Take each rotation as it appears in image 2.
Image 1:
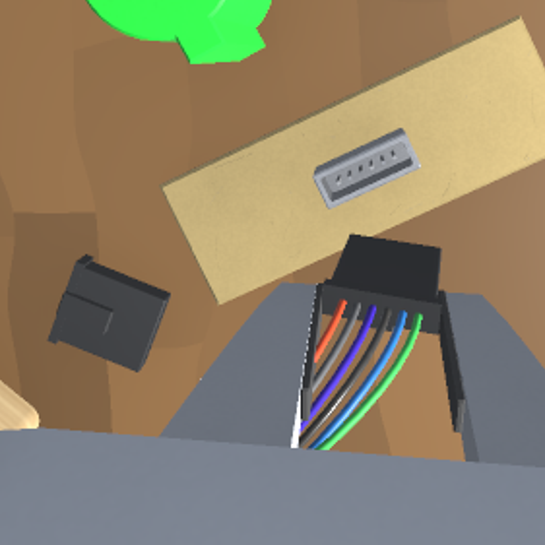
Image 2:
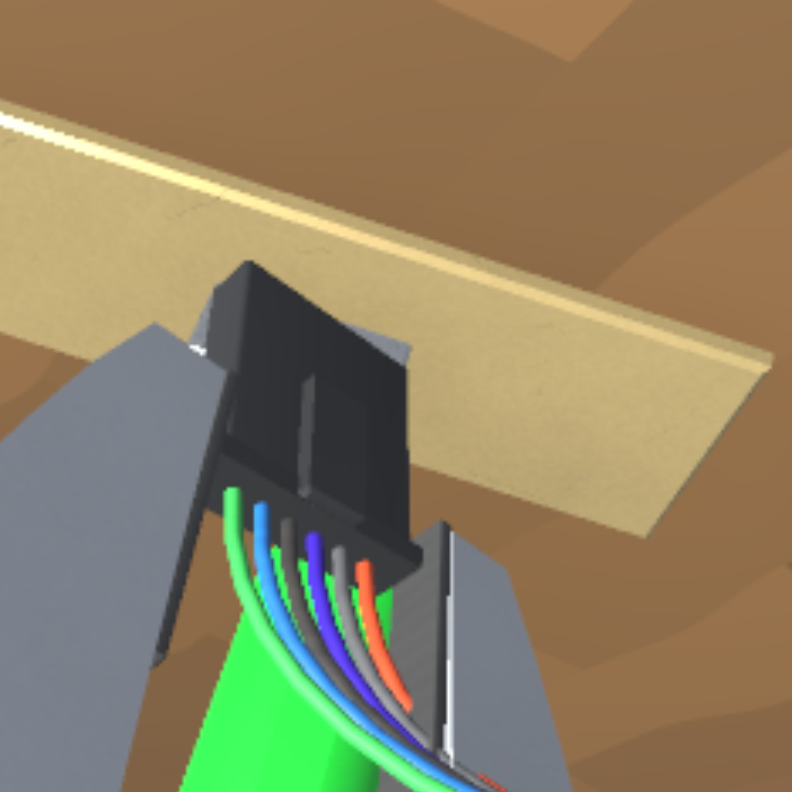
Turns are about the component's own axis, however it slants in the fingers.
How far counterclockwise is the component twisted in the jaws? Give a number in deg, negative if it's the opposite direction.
-2
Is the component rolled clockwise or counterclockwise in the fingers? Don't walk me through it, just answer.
clockwise
